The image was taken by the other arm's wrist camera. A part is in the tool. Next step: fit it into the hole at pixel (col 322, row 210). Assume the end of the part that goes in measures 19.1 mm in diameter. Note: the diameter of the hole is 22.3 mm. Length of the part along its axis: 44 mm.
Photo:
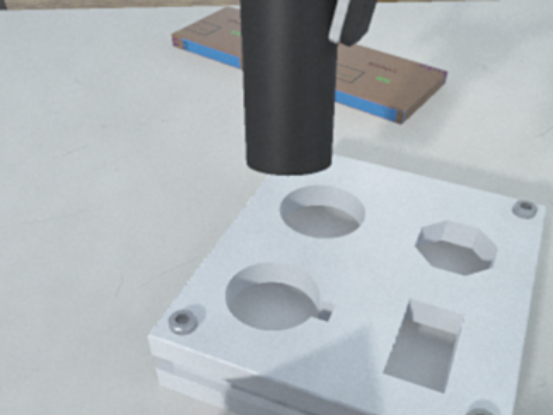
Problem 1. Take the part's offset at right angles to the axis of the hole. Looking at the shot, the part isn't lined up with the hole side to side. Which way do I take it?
Right
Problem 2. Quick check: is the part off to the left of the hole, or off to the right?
It's off to the left.
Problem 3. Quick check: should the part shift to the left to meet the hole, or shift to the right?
It should shift to the right.
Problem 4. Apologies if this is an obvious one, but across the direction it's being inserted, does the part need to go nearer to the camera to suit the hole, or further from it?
further
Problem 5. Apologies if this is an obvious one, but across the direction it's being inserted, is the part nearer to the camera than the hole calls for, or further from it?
nearer
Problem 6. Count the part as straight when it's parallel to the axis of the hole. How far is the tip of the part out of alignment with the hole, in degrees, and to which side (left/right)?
2 degrees, right
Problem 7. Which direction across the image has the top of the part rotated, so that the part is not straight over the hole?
Left
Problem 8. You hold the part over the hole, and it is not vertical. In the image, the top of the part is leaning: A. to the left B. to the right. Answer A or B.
A
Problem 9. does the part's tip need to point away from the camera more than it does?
yes
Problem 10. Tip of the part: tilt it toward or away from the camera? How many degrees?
Away, 15°
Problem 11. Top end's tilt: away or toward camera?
away
